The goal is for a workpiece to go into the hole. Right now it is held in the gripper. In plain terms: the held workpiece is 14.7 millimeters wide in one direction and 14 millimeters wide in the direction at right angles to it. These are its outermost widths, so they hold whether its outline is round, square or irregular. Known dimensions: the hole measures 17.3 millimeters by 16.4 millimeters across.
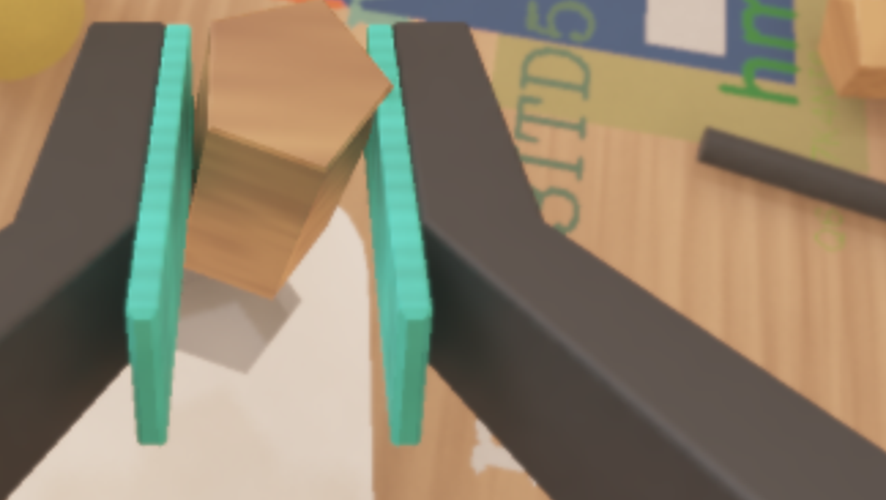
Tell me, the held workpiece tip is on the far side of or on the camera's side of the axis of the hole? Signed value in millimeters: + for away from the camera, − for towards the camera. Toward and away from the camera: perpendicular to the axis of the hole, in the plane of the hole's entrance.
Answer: -3.6
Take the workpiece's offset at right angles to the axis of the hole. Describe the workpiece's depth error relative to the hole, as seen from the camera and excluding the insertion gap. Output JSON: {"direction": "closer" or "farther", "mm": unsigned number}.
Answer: {"direction": "closer", "mm": 3.6}
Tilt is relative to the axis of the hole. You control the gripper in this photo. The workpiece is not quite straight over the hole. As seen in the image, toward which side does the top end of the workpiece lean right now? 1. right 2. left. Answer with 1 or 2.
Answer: 1
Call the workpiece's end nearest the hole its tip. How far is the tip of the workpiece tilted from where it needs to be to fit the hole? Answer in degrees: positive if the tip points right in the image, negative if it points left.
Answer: -8°
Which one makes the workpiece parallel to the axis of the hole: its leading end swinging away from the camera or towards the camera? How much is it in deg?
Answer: Towards, 1°
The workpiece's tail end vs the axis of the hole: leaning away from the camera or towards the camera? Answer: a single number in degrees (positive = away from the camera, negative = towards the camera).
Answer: -1
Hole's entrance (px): (224, 299)
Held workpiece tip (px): (246, 222)
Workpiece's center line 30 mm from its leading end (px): (293, 78)
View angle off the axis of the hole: 18°
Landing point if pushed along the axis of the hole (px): (252, 327)
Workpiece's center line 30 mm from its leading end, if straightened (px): (238, 72)
